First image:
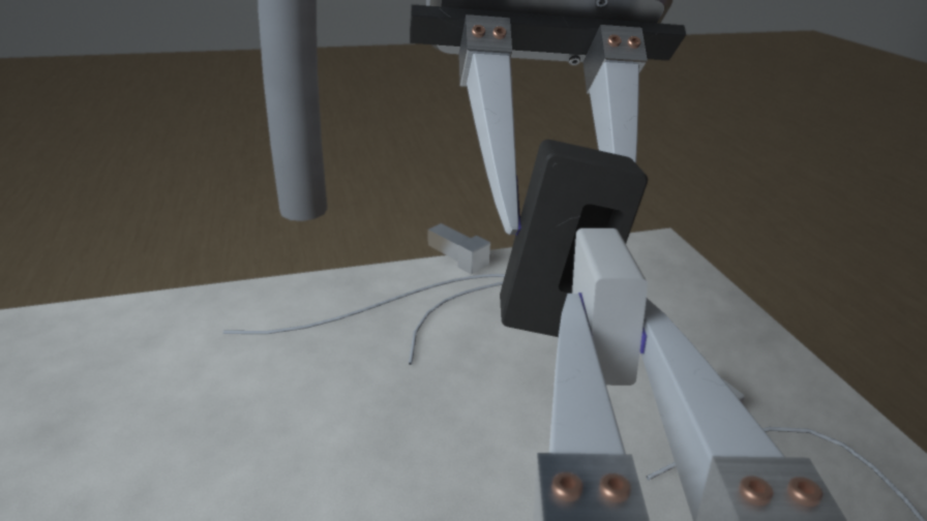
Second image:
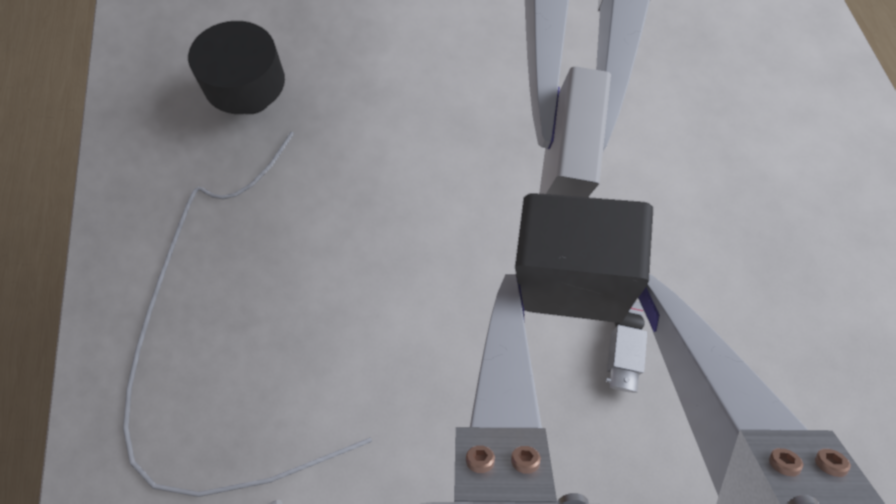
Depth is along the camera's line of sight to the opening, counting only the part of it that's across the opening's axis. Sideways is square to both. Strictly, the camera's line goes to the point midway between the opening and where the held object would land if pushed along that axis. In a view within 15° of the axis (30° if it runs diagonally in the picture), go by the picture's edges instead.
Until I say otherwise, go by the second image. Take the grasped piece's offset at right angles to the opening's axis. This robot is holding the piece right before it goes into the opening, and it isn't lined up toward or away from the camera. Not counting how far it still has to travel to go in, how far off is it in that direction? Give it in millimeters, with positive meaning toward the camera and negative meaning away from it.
-2.8 mm
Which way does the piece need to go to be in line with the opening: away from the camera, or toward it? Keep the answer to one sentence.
It needs to go toward the camera.
